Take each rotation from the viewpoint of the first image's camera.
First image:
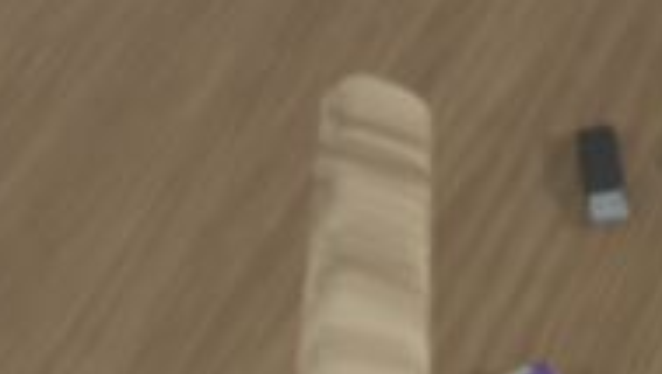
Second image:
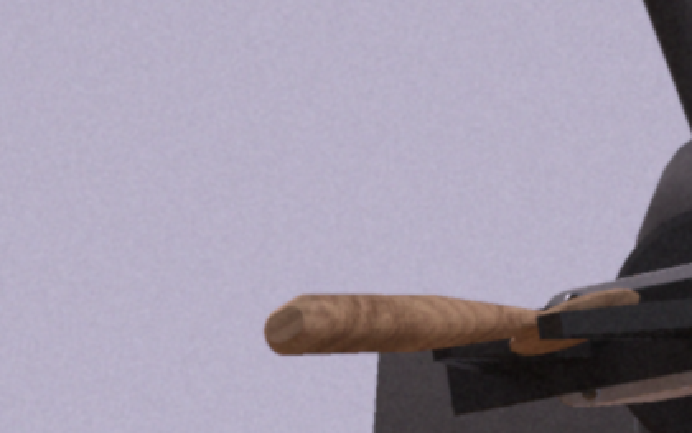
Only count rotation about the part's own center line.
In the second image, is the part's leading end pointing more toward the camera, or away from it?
Toward
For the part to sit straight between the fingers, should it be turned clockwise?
No
